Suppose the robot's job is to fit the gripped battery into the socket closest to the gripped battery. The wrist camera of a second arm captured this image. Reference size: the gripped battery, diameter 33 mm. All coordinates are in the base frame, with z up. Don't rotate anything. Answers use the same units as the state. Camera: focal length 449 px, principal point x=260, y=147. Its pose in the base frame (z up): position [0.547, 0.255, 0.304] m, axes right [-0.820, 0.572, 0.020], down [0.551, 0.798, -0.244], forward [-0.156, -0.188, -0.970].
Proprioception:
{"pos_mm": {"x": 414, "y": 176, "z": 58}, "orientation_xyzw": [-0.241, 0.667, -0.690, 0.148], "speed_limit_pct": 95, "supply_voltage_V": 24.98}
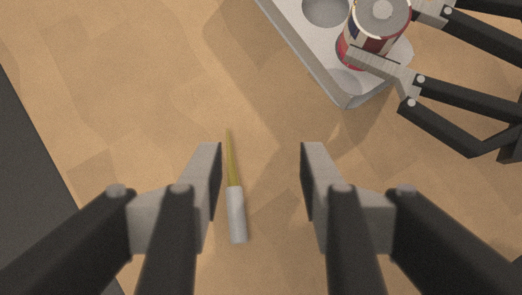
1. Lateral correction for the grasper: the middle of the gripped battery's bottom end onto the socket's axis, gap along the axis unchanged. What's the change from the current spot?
{"x": -6, "y": -4, "z": 0}
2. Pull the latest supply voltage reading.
24.98 V
